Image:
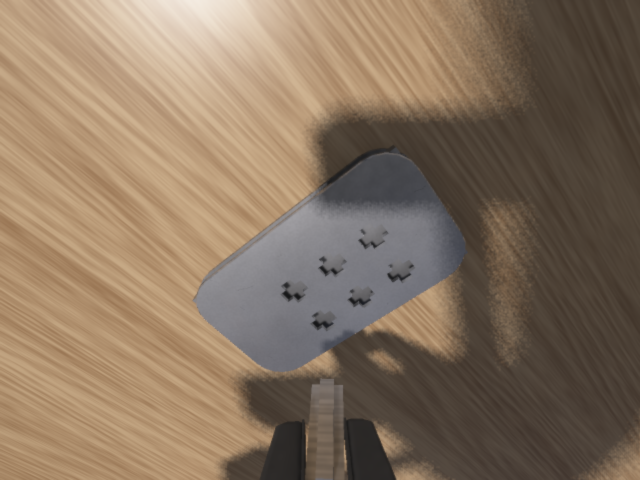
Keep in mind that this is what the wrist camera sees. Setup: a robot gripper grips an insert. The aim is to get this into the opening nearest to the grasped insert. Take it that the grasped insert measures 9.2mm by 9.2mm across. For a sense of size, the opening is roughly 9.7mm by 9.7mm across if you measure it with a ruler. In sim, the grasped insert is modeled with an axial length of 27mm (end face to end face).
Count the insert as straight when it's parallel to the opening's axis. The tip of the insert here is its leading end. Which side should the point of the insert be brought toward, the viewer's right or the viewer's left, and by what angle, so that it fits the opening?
The viewer's left, 4°
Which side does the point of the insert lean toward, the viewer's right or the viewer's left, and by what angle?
The viewer's right, 4°
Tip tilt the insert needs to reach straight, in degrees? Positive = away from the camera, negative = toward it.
+3°
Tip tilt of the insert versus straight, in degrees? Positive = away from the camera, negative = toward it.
-3°
